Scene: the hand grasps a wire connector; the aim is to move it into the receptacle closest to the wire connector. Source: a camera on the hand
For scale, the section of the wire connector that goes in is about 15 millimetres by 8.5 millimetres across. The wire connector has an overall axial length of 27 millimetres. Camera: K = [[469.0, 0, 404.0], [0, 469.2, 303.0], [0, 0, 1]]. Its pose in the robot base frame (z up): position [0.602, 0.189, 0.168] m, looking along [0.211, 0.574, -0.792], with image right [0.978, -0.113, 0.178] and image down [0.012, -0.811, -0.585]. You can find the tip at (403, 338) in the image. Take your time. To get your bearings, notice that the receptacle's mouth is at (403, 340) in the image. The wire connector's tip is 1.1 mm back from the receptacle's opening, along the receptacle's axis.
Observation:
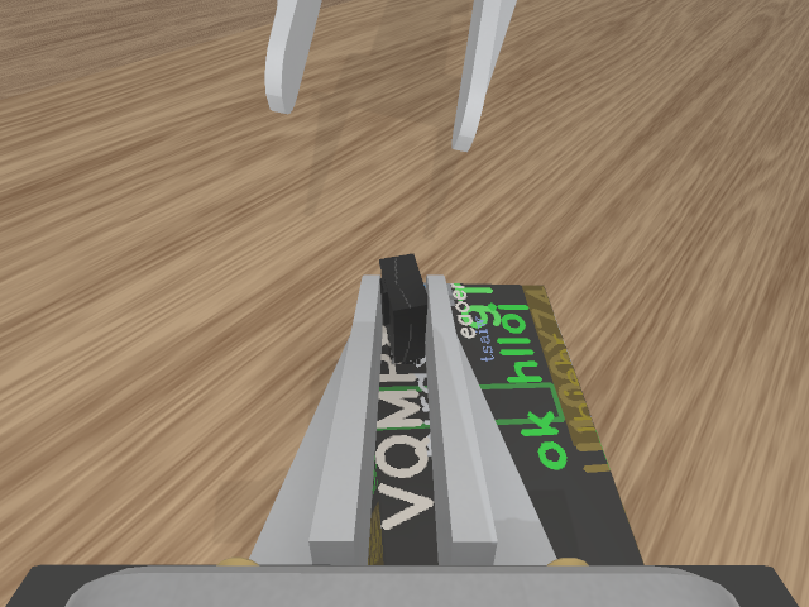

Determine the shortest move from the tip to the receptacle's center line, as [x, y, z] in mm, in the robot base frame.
[0.0, 0.0, 0.0]
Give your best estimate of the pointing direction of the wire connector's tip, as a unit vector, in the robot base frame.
[0.17, -0.02, -0.98]
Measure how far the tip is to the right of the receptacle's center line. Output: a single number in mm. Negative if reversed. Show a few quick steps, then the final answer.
Tip at (403, 338), receptacle at (403, 340)
Gap along the axis ≈ 1.1 mm
Pushed straight in, it lands at (403, 340)
Its miss has a component of 0.0 px to the right
Scale that way ≈ 3.44 px/mm
Offset = 0.0 / 3.44 = 0.0 mm
Answer: 0.0
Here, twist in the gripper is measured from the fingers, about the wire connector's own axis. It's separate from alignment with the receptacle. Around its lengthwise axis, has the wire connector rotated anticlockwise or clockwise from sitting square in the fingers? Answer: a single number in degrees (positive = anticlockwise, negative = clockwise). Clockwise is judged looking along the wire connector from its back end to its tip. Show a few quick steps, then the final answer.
Across its tip, its midline runs from (389, 341) to (417, 336)
Square in the fingers, that would run from (388, 338) to (418, 339)
So it's rolled about 13° anticlockwise
Answer: 13
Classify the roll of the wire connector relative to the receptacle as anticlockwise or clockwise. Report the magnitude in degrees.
7° anticlockwise
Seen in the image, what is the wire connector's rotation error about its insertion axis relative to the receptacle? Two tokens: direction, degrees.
anticlockwise 7
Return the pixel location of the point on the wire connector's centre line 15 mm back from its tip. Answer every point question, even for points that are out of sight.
(403, 308)
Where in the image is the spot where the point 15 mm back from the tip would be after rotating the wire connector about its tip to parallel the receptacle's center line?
(413, 309)
